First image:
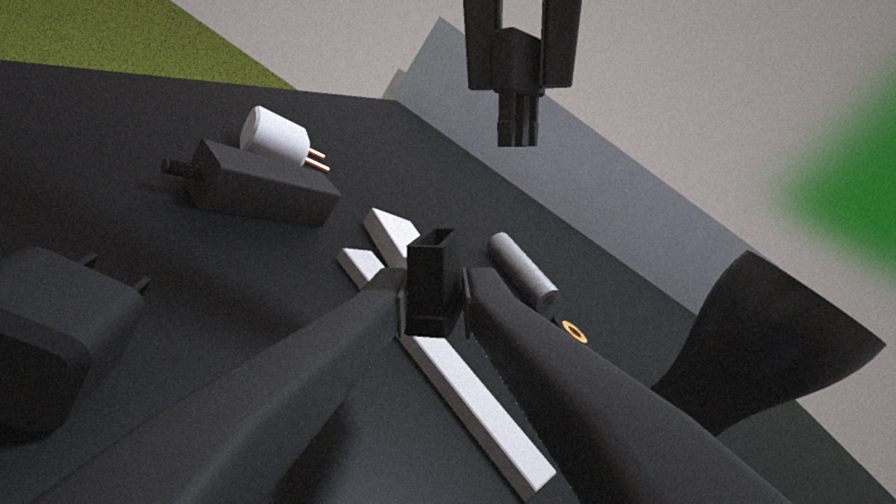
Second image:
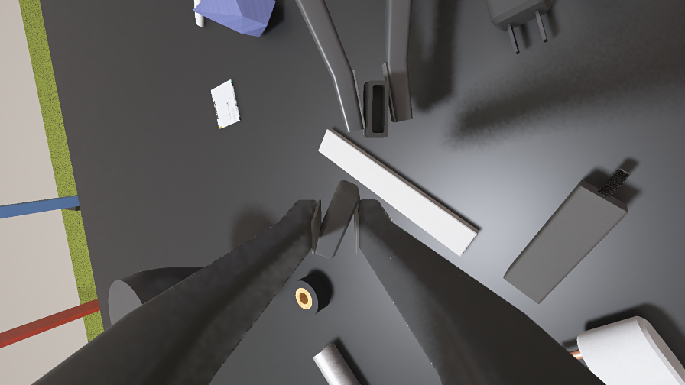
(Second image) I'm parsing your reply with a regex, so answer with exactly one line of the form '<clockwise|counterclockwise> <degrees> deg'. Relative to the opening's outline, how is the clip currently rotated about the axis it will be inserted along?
clockwise 23.2 deg

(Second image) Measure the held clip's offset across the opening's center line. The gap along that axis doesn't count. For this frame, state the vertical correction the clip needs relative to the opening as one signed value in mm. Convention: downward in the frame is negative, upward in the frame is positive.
+42 mm

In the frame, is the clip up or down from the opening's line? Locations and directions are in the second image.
It's down from the line in the frame.

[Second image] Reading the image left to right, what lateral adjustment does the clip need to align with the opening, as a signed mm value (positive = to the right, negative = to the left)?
+20 mm

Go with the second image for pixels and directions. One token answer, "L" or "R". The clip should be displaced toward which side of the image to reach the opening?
R

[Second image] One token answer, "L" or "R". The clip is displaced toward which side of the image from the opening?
L

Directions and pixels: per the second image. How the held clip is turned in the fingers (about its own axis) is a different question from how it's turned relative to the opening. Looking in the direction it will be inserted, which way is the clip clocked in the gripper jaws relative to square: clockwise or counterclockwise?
Clockwise
